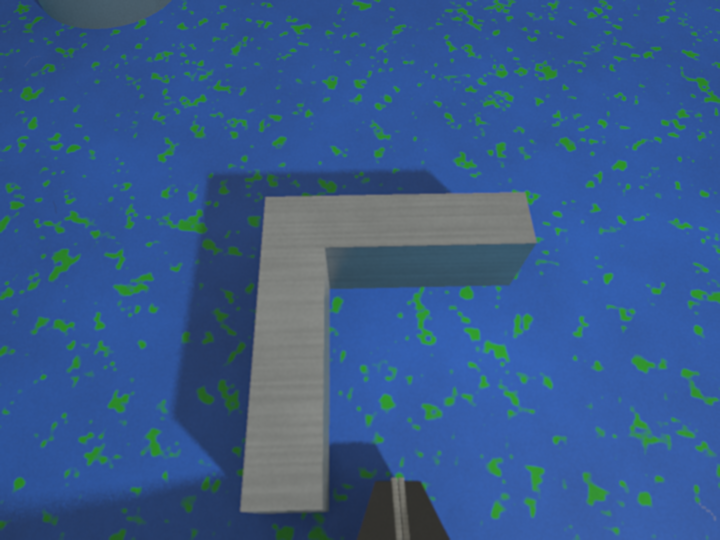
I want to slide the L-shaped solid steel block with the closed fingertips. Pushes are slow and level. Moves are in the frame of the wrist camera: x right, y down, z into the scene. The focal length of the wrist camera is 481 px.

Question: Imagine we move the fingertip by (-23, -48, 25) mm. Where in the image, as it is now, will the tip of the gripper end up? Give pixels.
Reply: (314, 302)

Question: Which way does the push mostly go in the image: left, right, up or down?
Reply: up

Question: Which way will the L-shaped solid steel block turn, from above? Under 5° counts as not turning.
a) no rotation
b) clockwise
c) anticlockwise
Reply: b

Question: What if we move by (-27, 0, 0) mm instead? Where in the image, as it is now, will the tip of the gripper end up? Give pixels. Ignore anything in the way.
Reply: (291, 494)

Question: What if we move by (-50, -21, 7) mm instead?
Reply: (209, 406)

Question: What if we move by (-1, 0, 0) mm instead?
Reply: (393, 494)

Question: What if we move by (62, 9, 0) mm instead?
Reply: (637, 531)
